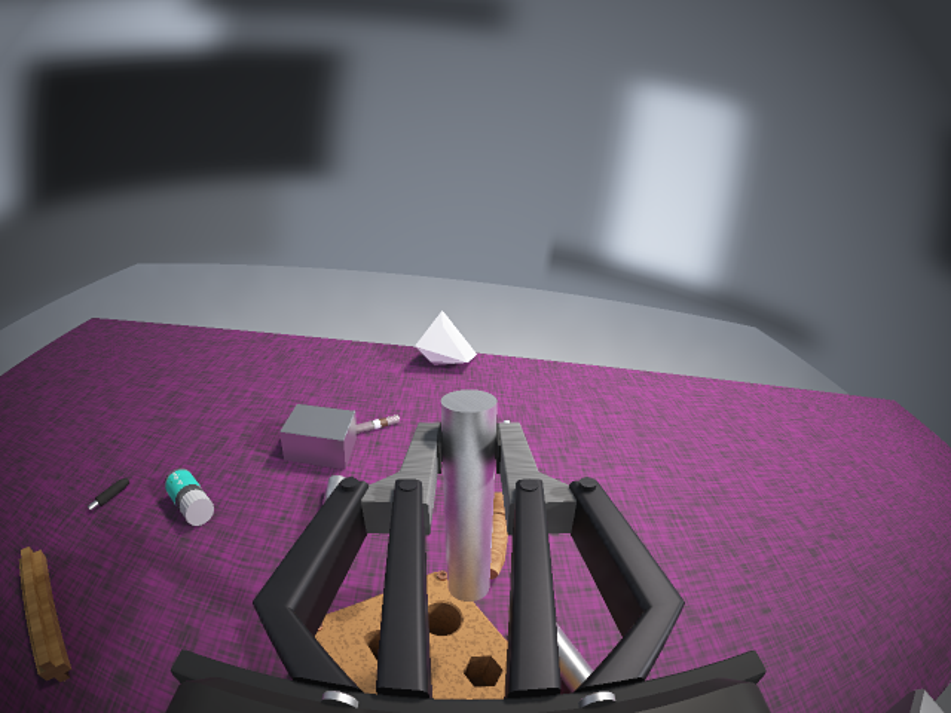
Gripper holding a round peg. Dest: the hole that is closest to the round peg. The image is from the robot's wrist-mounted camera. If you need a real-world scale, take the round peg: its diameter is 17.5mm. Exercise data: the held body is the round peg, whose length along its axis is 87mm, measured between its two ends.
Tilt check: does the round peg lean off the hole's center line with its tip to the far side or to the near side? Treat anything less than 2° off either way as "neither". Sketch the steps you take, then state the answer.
If it were straight, the round peg would be seen about 34° from end-on
It's seen about 40° from end-on
Its top leans 40 - 34 = 6° to the far side, so its tip points to the near side
So: Near side
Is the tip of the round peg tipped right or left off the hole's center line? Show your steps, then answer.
Tip at (468, 586)
50 mm back along its center line: (468, 495)
If it were straight, that would be at (486, 508)
The difference has a component of 19.6 px left
At about 2.88 px/mm, that's 19.6 / 2.88 = 6.8 mm
Its top leans asin(6.8 / 50) = 8° that way, so its tip points right
So: Right
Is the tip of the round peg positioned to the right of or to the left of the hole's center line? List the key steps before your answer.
Tip at (468, 586), hole at (441, 618)
Gap along the axis ≈ 43.0 mm
Pushed straight in, it lands at (458, 629)
Its miss has a component of 19.0 px right
Scale that way ≈ 1.99 px/mm
Offset = 19.0 / 1.99 = 9.5 mm
So: Right
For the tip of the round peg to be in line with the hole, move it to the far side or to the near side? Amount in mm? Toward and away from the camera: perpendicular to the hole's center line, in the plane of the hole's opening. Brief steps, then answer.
Tip at (468, 586), hole at (441, 618)
Gap along the axis ≈ 43.0 mm
Pushed straight in, it lands at (458, 629)
Its miss has a component of 8.1 px to the near side
Scale that way ≈ 1.64 px/mm
Offset = 8.1 / 1.64 = 4.9 mm
So: Far side, 4.9 mm
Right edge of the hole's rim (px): (461, 621)
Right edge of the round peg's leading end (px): (489, 587)
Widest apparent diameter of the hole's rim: 41 px
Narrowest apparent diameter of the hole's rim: 33 px
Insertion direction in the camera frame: [-0.12, 0.89, 0.43]
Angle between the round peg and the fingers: 90°
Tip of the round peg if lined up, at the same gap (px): (448, 573)
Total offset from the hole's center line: 10.8 mm
